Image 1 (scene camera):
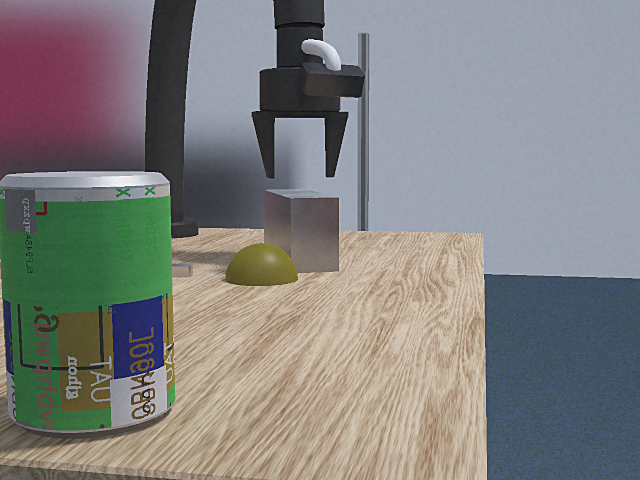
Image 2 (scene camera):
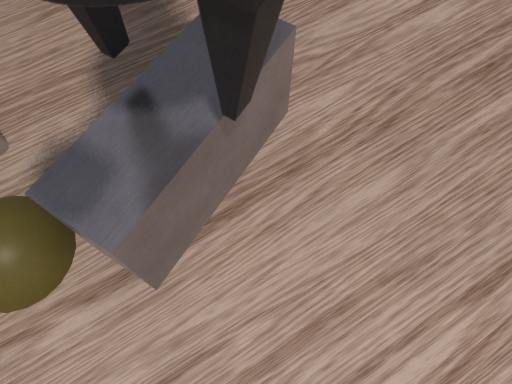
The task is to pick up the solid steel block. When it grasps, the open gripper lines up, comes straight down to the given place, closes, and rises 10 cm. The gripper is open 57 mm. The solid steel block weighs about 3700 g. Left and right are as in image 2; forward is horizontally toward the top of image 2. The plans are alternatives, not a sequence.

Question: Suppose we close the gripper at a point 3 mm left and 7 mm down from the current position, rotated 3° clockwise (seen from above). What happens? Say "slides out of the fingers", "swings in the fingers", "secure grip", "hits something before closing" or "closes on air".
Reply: closes on air

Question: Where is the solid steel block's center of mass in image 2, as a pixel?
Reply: [188, 142]

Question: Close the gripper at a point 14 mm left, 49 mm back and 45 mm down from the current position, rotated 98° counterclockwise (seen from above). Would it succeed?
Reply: No

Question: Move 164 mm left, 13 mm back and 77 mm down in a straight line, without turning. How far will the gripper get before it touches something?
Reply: About 37 mm

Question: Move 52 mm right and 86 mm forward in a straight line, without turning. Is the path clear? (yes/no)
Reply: yes
